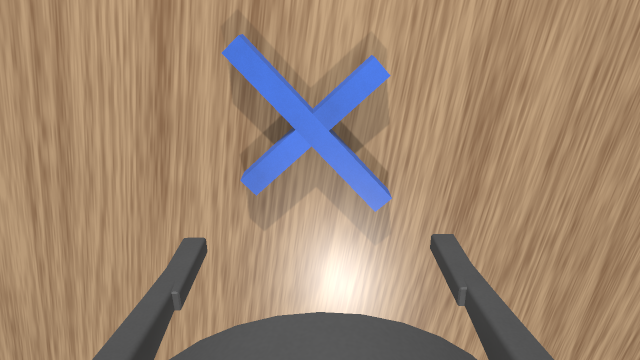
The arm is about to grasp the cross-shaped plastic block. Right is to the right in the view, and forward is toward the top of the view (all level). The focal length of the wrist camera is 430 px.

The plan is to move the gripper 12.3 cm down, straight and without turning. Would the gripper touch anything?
No

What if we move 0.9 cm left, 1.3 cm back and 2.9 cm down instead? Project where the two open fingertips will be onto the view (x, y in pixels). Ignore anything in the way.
(205, 238) and (393, 235)

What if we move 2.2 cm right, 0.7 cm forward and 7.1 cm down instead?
(275, 168) and (438, 165)

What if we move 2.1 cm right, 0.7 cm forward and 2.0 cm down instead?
(264, 208) and (468, 205)

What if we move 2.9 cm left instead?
(135, 245) and (359, 242)
